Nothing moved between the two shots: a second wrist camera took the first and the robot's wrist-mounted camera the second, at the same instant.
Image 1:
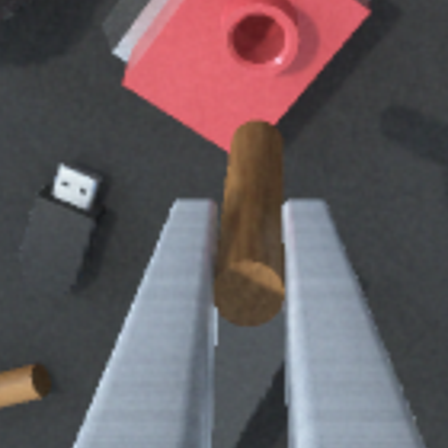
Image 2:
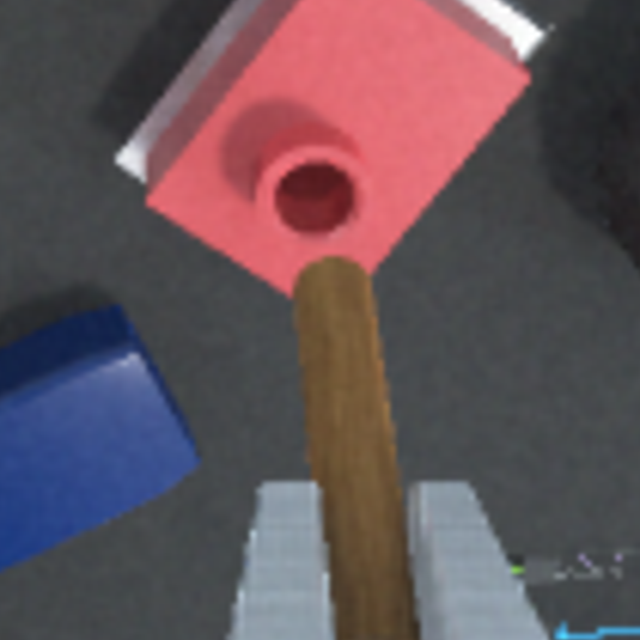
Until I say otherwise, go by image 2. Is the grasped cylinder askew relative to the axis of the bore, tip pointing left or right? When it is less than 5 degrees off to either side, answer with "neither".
neither
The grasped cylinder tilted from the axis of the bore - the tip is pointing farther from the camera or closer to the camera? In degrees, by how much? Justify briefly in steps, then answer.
If it were straight, the grasped cylinder would be seen about 26° from end-on
It's seen about 37° from end-on
Its back end leans 37 - 26 = 11° farther from the camera, so its tip points closer to the camera
Answer: closer, 11 degrees
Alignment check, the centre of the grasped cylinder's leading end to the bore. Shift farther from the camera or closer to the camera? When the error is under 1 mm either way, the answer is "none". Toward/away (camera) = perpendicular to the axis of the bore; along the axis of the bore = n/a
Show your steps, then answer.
Image 2: tip at (332, 288), bore at (315, 201)
Image 1: tip at (257, 145), bore at (258, 41)
Let g be the gap along the axis, d the offset away from image 2's camera, and s the offset to the right in image 2
s ≈ 0.1 mm
In image 2 it looks 8.0 mm out along the axis: 0.41 g + 0.91 d = 8.0
In image 1 it looks 13.9 mm out along the axis: 0.42 g - 0.88 d + 0.23 s = 13.9
Solving: g = 26.5 mm, d = -3.1 mm
Answer: farther
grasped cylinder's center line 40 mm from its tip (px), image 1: (249, 267)
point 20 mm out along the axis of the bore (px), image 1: (254, 101)
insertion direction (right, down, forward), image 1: [0.03, -0.56, 0.83]
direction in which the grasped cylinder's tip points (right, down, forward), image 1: [0.02, -0.38, 0.92]
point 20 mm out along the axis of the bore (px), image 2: (331, 285)
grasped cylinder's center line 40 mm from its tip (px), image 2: (369, 604)
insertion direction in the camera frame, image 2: [-0.03, -0.45, 0.89]
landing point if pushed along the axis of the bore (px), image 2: (310, 174)
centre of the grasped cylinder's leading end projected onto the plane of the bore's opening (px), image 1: (261, 59)
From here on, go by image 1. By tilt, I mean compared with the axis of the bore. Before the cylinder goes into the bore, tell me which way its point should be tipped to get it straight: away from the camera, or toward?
Toward
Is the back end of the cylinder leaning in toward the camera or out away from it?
toward
